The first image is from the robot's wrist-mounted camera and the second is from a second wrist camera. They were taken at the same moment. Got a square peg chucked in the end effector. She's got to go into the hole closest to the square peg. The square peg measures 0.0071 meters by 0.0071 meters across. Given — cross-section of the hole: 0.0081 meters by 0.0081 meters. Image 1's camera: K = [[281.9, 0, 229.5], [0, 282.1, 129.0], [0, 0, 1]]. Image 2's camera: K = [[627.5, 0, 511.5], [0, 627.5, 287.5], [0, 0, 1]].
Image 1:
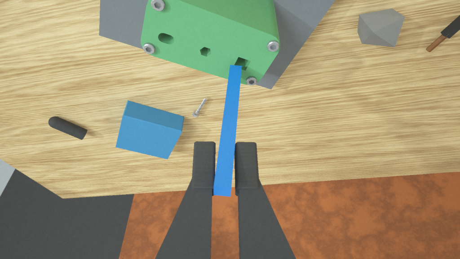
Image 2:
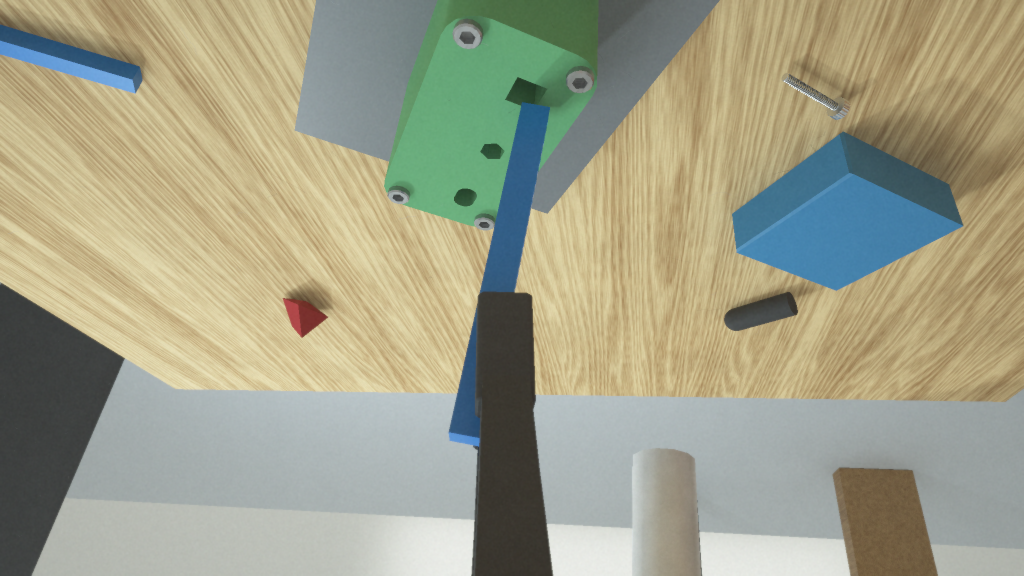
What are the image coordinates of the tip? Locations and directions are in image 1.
(235,70)

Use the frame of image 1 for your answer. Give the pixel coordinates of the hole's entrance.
(242,63)

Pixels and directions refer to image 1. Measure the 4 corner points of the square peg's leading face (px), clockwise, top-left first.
(230,64), (241,65), (240,75), (229,74)

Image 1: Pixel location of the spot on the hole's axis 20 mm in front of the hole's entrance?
(242,87)

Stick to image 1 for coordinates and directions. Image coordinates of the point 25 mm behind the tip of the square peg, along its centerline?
(232,97)

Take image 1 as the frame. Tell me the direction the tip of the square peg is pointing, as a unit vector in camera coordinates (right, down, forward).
[0.08, -0.73, 0.68]

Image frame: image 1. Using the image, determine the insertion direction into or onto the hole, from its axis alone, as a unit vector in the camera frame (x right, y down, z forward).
[0.02, -0.79, 0.61]

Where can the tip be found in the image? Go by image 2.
(534,114)

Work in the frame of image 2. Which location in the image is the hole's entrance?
(525,94)

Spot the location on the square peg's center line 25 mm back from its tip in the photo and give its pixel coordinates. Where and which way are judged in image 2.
(518,194)

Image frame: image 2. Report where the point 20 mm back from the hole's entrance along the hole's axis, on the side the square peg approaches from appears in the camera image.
(520,153)

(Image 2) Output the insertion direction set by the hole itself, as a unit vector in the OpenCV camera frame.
[0.08, -0.86, 0.51]

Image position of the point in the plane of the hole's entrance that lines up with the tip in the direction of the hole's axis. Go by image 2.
(535,106)

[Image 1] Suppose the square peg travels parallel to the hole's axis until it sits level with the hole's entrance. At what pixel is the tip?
(235,67)

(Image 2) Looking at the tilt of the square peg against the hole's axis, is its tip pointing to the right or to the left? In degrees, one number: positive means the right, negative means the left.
5

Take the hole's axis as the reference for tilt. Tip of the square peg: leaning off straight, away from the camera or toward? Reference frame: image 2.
Toward

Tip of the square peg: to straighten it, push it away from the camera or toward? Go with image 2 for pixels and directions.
Away

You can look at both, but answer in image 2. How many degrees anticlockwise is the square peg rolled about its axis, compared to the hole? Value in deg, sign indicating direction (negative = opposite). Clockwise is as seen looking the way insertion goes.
19

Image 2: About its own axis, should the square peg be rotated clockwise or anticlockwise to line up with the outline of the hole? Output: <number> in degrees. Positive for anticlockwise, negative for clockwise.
-19

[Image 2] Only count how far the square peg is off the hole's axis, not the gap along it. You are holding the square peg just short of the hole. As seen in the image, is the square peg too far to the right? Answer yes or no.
Yes

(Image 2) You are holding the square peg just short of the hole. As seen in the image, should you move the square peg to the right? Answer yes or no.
No

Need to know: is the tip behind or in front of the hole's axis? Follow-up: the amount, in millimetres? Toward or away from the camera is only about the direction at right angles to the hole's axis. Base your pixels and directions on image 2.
4 mm behind

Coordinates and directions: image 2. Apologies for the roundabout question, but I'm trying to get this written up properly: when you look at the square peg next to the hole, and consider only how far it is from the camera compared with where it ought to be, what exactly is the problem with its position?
It's too far from the camera
